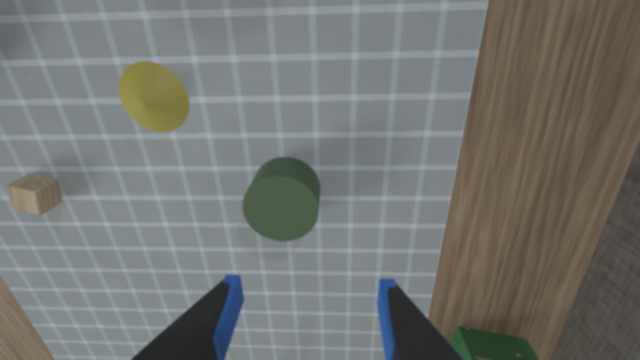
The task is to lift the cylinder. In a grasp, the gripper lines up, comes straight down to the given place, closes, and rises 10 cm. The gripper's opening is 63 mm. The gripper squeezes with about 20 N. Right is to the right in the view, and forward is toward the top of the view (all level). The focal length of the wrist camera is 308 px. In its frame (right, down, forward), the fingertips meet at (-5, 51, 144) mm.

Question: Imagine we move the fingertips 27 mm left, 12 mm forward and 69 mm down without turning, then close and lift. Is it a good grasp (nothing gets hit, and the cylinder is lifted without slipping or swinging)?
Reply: Yes.

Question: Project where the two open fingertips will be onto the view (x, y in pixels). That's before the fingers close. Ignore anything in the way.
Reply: (228, 193) and (324, 194)

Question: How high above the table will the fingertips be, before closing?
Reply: 15 mm

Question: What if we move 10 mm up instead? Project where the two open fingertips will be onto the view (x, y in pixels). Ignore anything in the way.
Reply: (236, 304) and (380, 308)

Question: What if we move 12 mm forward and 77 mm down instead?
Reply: (271, 188) and (364, 189)

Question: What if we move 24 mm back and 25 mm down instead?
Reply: (258, 284) and (368, 287)

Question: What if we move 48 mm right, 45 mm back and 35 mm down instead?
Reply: (341, 299) and (442, 302)
